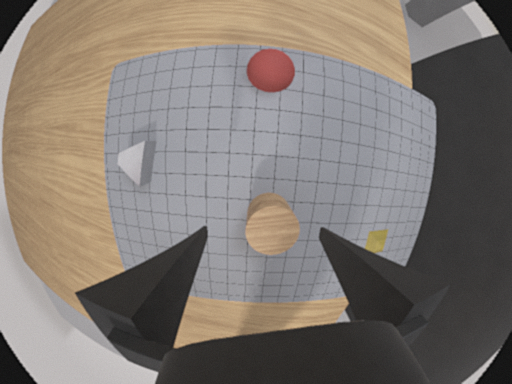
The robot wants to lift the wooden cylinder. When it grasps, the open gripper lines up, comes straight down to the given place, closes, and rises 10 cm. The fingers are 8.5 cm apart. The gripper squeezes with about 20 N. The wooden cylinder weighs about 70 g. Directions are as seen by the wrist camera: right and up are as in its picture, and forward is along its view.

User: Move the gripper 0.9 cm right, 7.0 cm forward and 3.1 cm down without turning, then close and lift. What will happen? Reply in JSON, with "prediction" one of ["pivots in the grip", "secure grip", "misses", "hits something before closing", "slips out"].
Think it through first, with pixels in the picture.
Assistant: Open fingertips: [232, 244] and [304, 245]
Their height above the table: 3.0 cm
Way in: clear.
The fingers overlap it by 2.2 cm from their tips.
They meet a corner or a slope.
That's too steep for friction to hold.
Answer: {"prediction": "slips out"}

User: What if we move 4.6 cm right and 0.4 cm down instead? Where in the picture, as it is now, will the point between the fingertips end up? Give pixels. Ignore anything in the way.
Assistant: [323, 236]

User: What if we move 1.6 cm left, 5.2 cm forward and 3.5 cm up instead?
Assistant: [246, 187]

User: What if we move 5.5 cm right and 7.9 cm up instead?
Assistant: [333, 131]

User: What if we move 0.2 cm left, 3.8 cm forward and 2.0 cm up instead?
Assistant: [260, 202]

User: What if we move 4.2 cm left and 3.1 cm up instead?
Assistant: [207, 191]

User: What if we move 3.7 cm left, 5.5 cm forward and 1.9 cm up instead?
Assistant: [226, 203]

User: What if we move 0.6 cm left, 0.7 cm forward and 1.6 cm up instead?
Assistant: [257, 210]

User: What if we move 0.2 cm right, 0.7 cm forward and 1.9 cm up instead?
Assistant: [267, 207]
